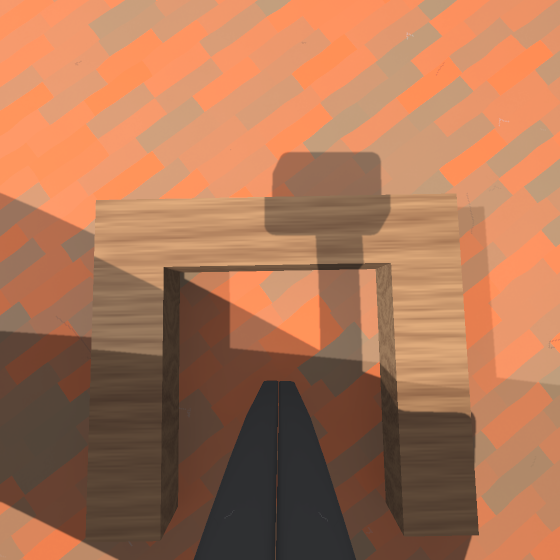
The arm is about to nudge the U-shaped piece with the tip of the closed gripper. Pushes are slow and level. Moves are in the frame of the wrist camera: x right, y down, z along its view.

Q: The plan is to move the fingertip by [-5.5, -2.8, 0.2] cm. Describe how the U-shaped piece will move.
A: It slides, and turns clockwise by about 10° (seen from above).
